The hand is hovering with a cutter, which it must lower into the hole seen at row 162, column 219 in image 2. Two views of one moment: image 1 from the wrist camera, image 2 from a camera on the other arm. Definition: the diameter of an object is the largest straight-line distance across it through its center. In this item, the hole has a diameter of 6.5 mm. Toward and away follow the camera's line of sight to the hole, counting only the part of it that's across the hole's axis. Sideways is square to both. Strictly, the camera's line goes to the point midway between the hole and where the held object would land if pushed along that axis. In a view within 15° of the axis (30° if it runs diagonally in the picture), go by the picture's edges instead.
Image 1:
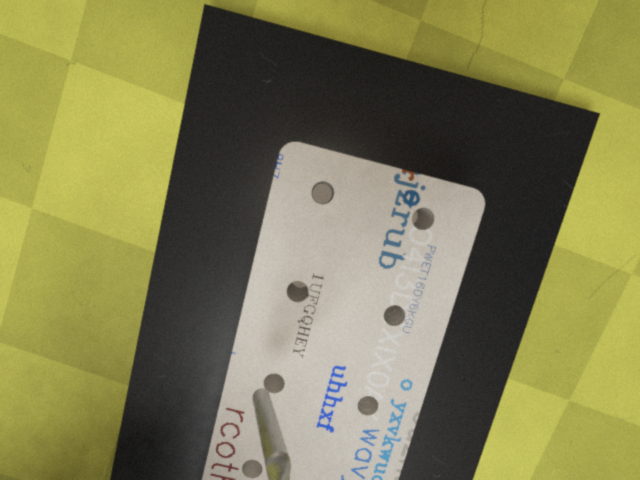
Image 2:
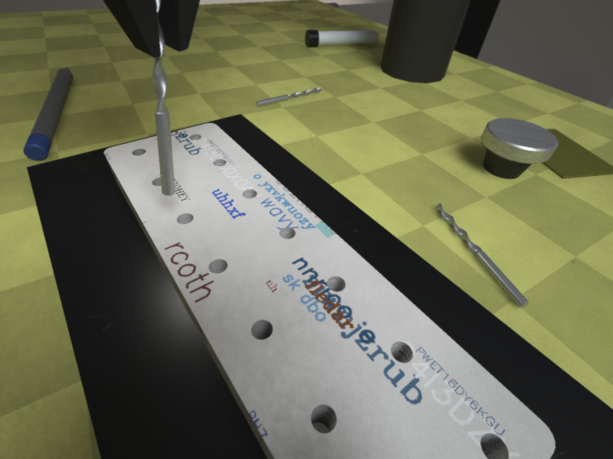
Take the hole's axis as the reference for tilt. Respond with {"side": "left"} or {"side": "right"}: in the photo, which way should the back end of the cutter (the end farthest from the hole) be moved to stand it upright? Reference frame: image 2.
{"side": "left"}
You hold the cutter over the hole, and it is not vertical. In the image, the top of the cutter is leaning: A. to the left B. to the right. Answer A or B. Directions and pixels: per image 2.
B
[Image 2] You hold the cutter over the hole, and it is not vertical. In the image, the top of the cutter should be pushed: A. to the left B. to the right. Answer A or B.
A
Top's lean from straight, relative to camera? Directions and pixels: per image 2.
15.5° away from the camera.
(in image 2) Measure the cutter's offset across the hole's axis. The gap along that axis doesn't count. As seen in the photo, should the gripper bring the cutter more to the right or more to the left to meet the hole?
It should bring it more to the right.
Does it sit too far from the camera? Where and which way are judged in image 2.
No.
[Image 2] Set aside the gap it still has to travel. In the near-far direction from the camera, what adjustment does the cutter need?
Move it farther from the camera.
